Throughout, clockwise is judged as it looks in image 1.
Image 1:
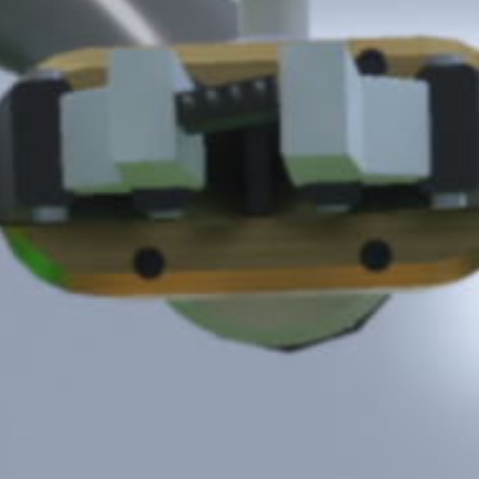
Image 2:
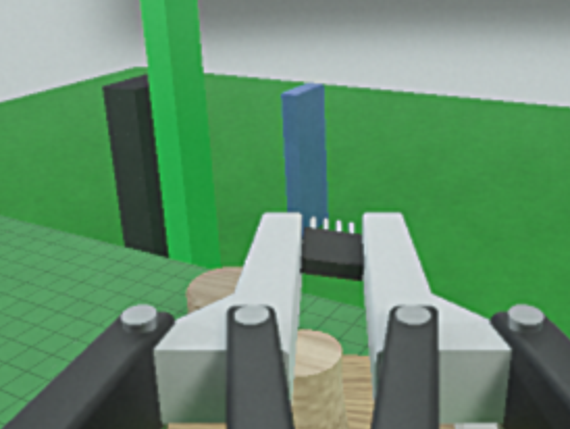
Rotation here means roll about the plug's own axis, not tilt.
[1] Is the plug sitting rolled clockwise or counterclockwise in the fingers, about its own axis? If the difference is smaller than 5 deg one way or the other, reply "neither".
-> Counterclockwise
